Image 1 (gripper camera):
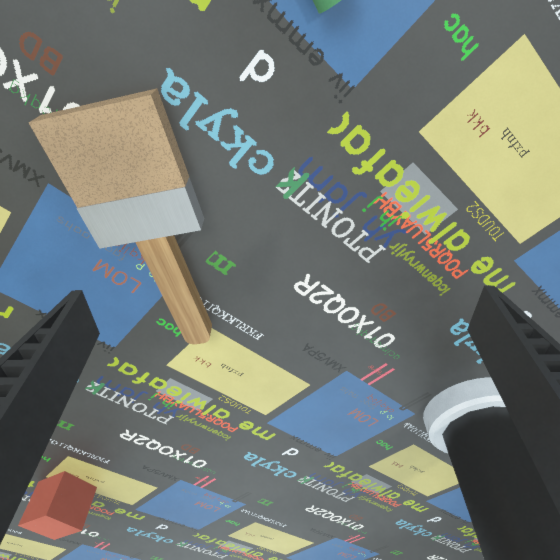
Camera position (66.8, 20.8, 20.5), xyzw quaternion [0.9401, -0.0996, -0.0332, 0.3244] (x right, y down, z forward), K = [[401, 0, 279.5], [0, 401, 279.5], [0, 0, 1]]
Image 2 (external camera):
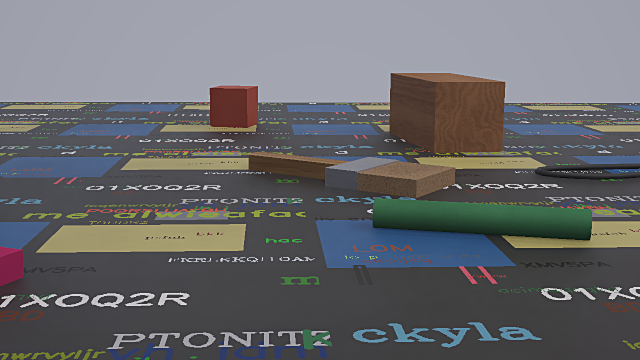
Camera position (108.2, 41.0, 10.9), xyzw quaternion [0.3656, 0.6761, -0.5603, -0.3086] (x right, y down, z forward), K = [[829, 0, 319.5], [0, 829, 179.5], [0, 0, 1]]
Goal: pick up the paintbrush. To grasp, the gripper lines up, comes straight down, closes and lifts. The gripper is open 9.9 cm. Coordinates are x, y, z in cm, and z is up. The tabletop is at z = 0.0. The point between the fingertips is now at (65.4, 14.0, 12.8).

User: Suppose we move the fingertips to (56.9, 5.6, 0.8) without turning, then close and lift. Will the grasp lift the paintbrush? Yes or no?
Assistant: Yes

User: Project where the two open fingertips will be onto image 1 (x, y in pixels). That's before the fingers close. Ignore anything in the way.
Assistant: (103, 300) and (256, 298)

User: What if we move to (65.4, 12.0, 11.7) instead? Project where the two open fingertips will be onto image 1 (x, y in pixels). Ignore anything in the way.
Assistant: (137, 334) and (455, 330)

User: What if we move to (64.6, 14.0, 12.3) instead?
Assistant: (69, 305) and (436, 301)

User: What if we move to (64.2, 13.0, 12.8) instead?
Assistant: (69, 344) and (427, 341)

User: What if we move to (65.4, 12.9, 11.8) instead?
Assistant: (121, 313) and (458, 310)

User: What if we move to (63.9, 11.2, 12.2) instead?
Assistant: (97, 371) and (411, 367)

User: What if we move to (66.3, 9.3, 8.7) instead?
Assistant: (205, 323) and (449, 320)

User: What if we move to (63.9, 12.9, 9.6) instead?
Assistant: (102, 278) and (391, 275)
